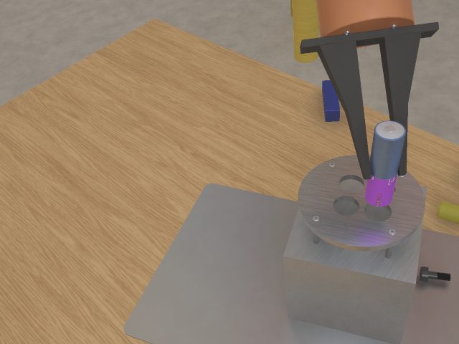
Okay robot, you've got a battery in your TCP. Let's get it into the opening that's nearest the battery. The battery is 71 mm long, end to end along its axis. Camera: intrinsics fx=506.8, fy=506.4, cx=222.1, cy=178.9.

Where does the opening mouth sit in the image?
[378, 211]
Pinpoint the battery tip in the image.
[378, 197]
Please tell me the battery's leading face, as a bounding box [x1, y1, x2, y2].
[364, 187, 392, 207]
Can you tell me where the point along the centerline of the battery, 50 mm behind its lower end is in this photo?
[386, 151]
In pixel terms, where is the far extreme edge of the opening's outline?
[379, 201]
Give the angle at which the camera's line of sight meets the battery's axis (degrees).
42.7°
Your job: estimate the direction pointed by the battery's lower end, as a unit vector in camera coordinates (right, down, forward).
[0.10, 0.69, 0.71]
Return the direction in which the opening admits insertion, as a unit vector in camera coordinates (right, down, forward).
[0.13, 0.69, 0.71]
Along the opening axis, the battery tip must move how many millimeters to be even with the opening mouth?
17.0 mm
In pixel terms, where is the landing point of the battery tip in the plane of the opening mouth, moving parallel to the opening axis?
[376, 211]
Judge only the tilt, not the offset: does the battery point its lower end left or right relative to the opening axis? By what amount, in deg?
left, 1.5°
